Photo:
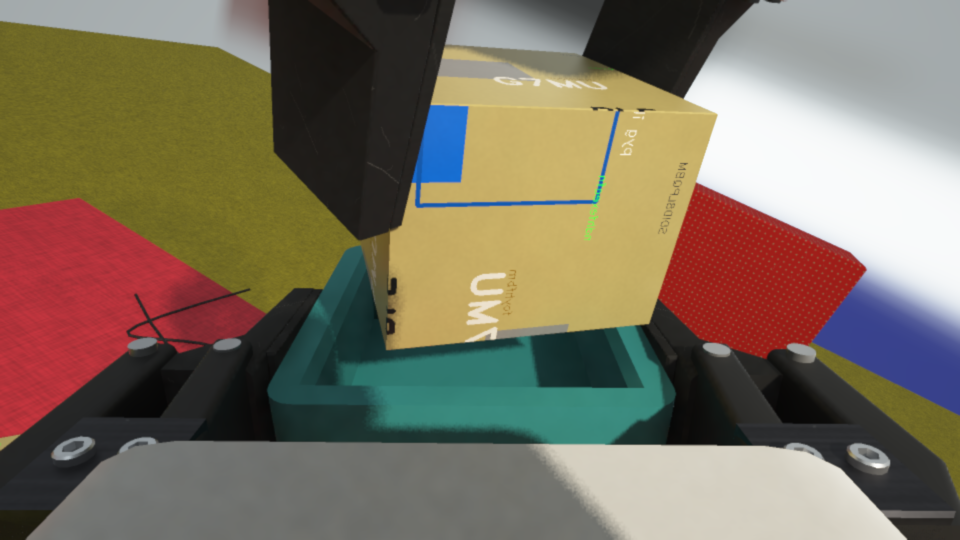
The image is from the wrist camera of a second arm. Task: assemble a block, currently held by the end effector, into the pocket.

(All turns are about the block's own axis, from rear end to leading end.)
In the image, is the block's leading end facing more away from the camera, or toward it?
away
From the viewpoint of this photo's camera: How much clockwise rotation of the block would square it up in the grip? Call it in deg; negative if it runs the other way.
-28
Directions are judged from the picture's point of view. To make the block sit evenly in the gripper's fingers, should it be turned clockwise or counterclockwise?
counterclockwise
